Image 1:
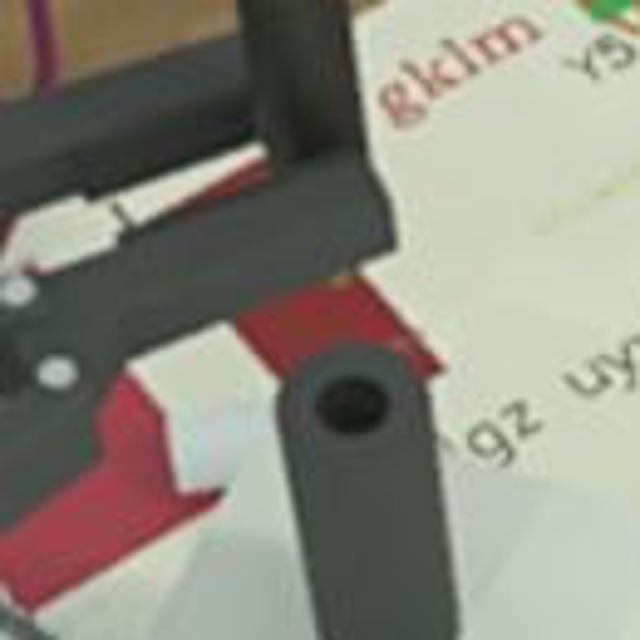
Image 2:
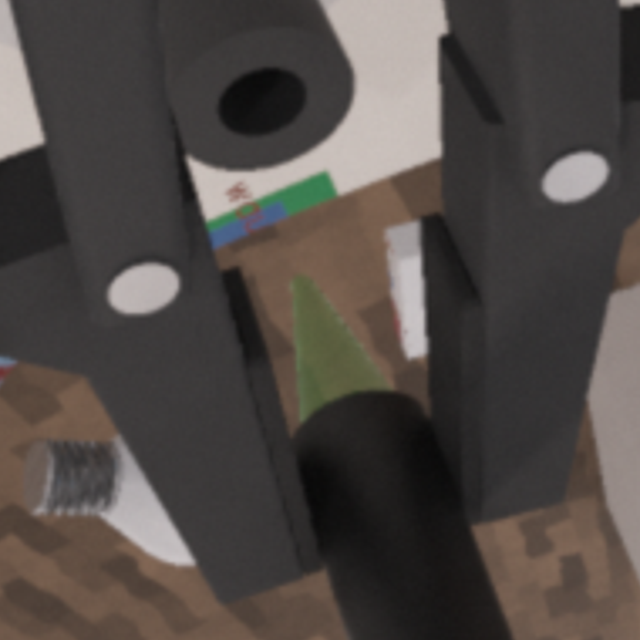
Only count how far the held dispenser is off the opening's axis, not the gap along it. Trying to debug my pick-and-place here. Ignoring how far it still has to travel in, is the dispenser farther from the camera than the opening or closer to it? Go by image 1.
Closer
